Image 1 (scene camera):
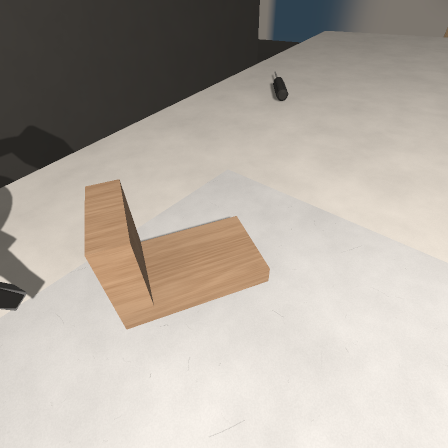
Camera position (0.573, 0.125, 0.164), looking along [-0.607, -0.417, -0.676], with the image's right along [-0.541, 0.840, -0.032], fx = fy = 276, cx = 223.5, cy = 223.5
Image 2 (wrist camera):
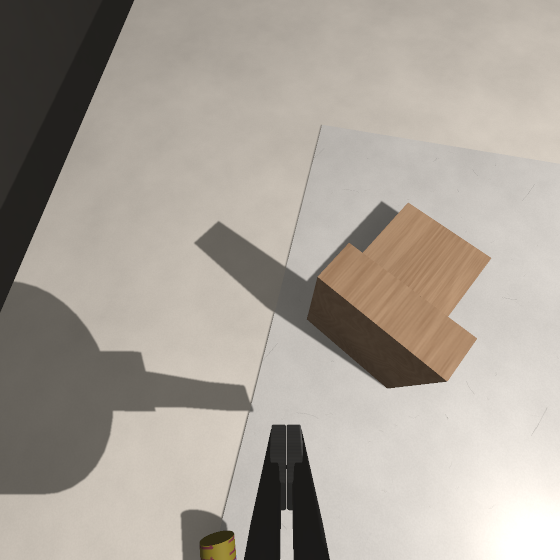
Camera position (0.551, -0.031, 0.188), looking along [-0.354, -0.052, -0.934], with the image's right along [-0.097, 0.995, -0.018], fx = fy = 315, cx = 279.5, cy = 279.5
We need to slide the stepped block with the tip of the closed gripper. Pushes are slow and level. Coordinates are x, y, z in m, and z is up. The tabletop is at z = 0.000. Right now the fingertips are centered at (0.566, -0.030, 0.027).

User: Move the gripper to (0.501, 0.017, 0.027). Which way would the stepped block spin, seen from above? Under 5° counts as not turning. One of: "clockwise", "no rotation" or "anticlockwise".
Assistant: no rotation

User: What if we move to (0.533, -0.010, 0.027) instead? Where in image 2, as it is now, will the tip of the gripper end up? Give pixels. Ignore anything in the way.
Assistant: (331, 364)

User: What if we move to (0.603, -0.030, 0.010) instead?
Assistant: (279, 518)

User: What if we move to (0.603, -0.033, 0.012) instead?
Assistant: (271, 520)

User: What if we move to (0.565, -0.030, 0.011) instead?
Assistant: (286, 429)

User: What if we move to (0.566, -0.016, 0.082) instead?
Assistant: (331, 460)

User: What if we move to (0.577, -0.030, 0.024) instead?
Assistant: (284, 460)
